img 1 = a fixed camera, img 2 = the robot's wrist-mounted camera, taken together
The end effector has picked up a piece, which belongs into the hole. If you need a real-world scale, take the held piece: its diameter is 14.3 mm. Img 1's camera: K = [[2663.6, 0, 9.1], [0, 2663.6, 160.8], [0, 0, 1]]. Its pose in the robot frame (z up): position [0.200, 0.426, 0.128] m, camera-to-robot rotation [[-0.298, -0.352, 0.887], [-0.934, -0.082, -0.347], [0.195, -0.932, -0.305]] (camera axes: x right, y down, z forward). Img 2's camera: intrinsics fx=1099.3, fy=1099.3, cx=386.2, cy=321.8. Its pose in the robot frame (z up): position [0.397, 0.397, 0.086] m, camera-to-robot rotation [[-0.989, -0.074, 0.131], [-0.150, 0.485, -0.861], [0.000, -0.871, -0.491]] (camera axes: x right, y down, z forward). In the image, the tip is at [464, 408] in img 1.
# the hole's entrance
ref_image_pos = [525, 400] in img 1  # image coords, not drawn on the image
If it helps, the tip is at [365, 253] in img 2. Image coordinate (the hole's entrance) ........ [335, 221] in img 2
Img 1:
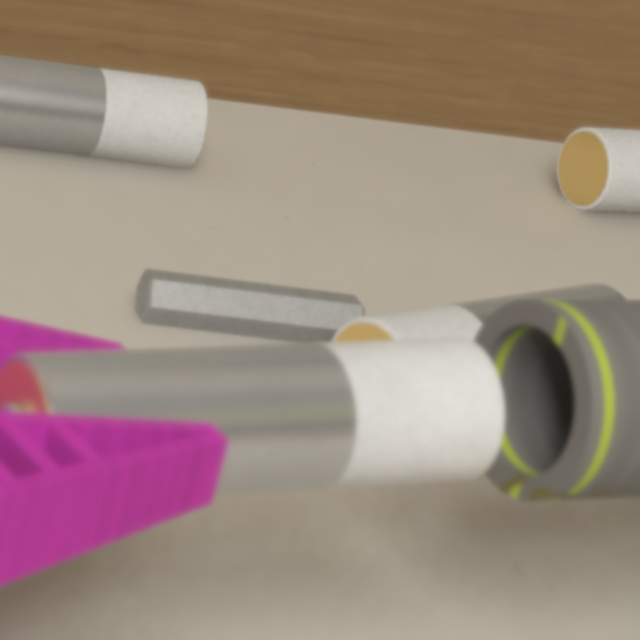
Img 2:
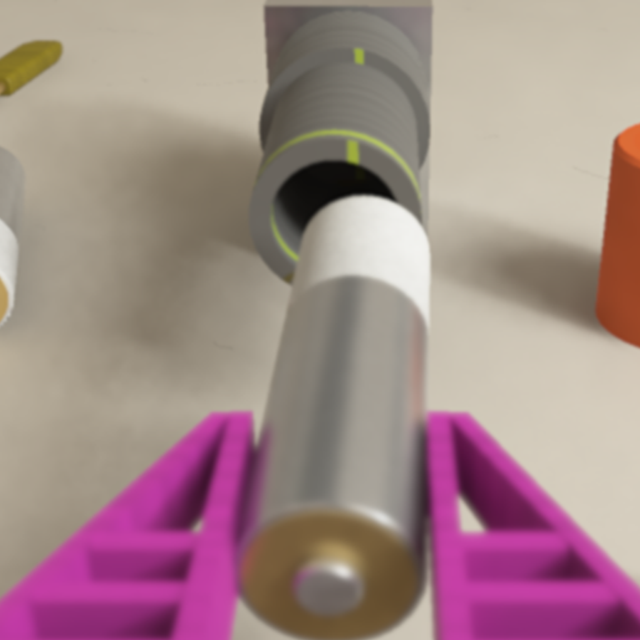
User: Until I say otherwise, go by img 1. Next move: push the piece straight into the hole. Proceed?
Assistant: No. Tilt the piece's tail end 3° nearer to the camera, pivoting on its tip. Move the piece 0.8 mm toward the top of the picture and 3.9 mm further from the camera. Then push it straight in.
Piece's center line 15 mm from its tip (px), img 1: [338, 414]
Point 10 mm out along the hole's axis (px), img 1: [448, 401]
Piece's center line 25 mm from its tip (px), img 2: [350, 382]
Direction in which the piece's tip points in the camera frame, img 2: [0.04, -0.53, 0.85]
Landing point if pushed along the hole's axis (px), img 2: [367, 213]
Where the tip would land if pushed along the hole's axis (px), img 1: [550, 407]

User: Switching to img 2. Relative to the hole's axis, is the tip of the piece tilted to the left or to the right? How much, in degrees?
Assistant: 2° right

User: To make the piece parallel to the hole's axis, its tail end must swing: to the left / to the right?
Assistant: Right

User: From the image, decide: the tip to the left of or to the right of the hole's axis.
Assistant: Right

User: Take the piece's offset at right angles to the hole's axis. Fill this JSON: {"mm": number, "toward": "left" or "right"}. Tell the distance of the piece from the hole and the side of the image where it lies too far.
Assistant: {"mm": 3.7, "toward": "right"}
